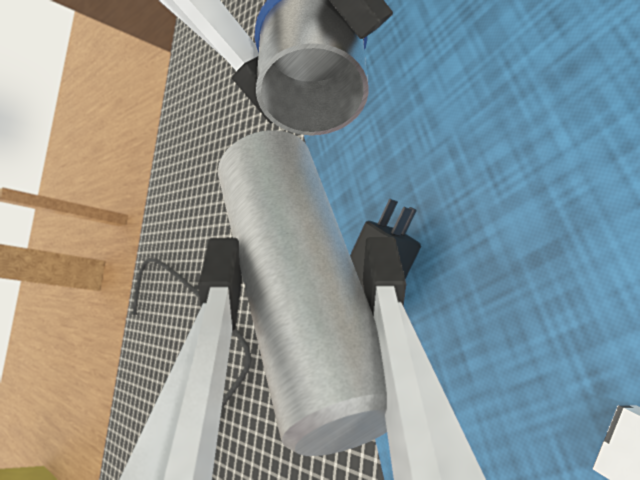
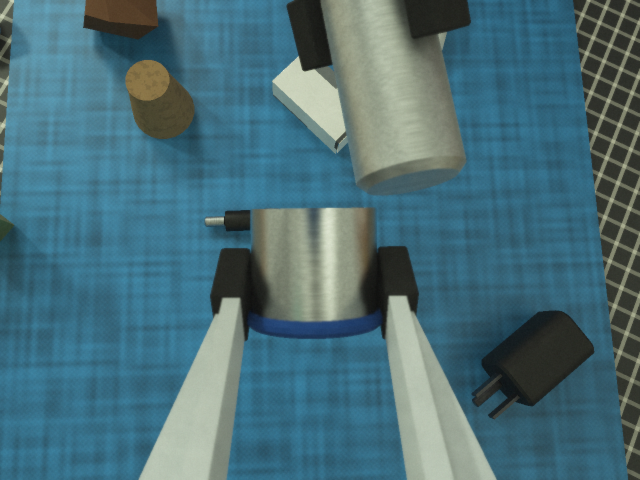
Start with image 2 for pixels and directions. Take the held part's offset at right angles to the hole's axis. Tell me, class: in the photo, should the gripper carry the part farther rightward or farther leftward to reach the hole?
It should carry it farther leftward.

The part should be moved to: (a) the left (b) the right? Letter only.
a

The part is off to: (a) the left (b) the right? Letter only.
b

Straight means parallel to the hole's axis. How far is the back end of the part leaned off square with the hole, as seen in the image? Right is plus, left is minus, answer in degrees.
-10°

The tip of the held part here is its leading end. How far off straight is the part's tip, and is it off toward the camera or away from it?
10°, toward the camera

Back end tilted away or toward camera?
away

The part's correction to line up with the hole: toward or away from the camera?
Toward

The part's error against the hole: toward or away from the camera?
Away
